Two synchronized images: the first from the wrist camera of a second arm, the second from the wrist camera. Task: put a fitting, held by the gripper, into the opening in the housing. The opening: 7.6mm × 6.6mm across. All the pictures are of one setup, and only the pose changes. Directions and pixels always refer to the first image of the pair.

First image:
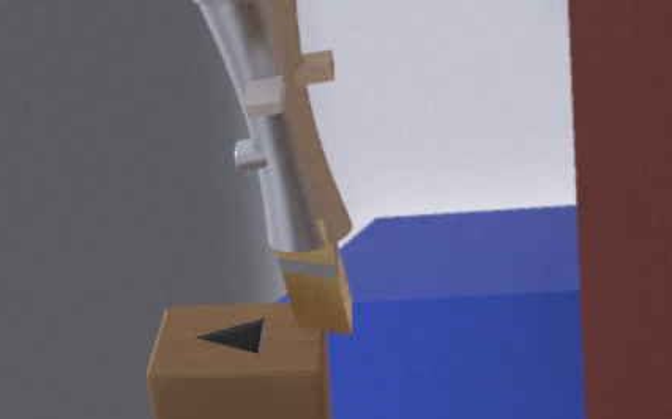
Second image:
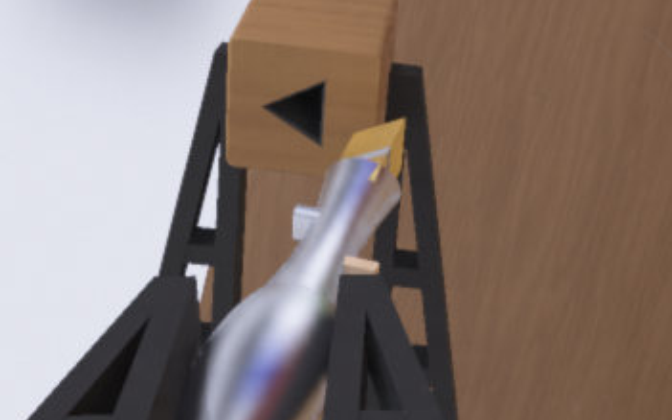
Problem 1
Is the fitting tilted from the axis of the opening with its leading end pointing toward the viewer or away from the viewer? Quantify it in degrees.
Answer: Away, 7°
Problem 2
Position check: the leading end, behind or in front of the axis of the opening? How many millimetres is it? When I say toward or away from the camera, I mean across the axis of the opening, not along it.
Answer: In front, 2.2 mm

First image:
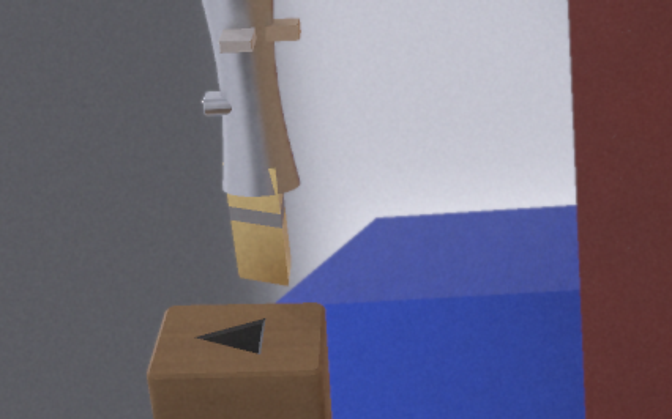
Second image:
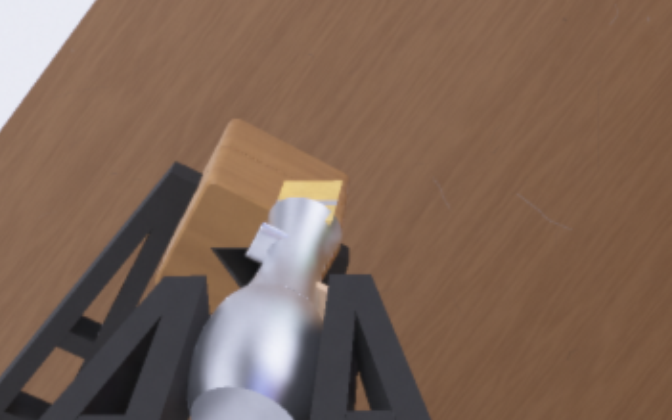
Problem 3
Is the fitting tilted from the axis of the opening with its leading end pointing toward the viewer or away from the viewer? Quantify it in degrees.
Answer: Toward, 1°
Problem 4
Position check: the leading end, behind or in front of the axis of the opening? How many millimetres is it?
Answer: Behind, 12.8 mm

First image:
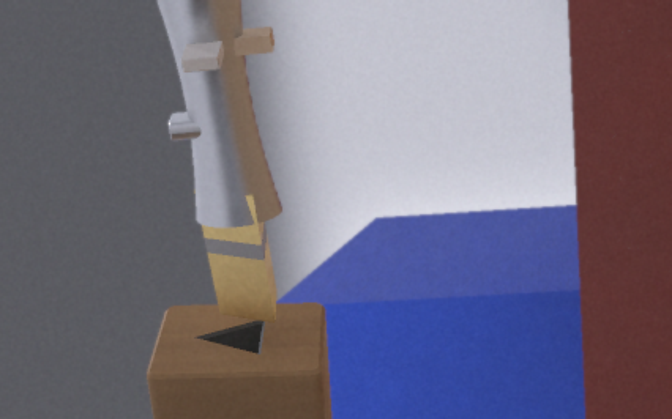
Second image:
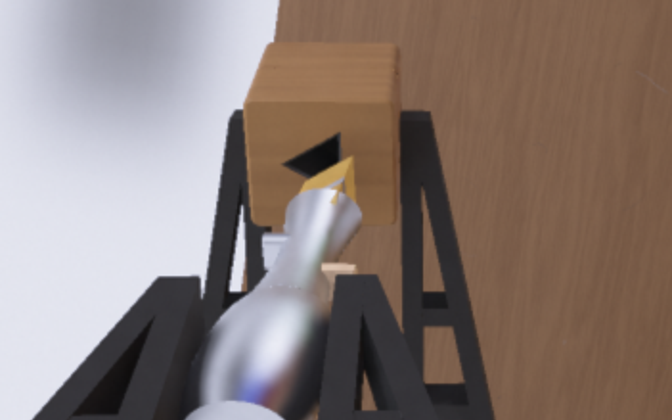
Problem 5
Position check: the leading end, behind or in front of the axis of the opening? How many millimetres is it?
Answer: In front, 1.1 mm

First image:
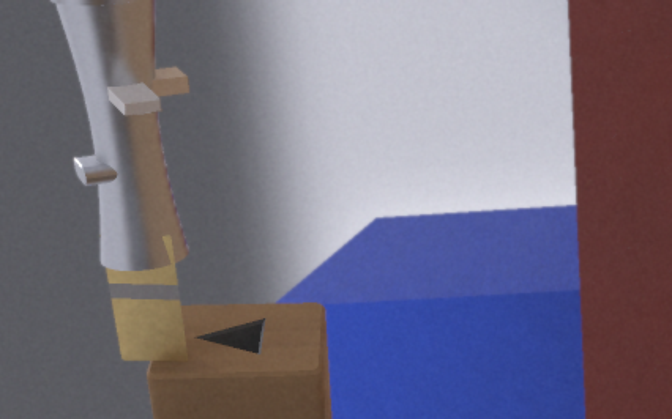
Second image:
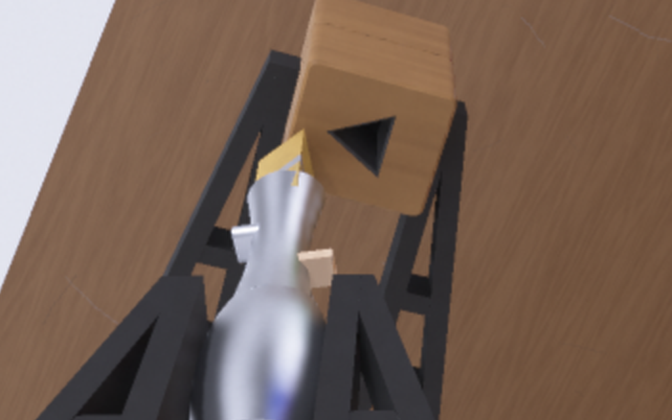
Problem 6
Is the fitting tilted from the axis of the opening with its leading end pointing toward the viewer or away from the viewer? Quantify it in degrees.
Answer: 0°
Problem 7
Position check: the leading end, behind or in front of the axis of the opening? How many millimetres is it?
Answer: In front, 2.7 mm
